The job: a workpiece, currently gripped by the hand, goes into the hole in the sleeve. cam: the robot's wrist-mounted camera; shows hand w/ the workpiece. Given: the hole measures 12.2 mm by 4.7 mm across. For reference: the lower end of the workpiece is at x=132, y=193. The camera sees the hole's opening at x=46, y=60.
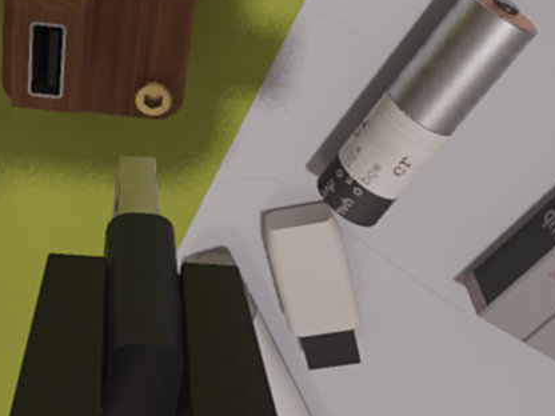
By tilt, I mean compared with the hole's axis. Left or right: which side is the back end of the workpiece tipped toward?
Right
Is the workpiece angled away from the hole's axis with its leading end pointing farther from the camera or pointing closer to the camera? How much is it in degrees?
Closer, 3°
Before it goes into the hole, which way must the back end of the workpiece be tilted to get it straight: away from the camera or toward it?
The back end must be tilted 3° toward the camera.
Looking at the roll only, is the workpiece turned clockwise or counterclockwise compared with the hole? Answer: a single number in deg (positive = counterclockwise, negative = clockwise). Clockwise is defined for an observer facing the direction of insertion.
-1
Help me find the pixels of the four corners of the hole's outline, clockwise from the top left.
x=32, y=24, x=63, y=27, x=60, y=96, x=30, y=93
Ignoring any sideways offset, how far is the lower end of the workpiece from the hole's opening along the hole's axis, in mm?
30.9 mm
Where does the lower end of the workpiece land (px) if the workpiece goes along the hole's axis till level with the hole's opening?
x=145, y=74
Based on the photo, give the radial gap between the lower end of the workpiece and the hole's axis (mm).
15.5 mm
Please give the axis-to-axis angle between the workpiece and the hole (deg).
7°
